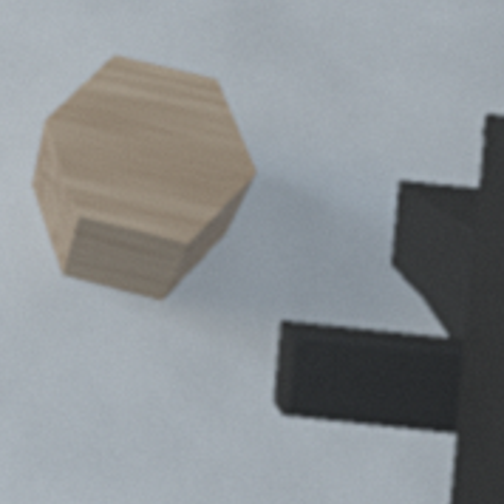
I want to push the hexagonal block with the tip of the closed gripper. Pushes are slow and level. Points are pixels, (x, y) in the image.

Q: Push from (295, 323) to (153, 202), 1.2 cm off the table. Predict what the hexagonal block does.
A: It slides along with almost no turn.
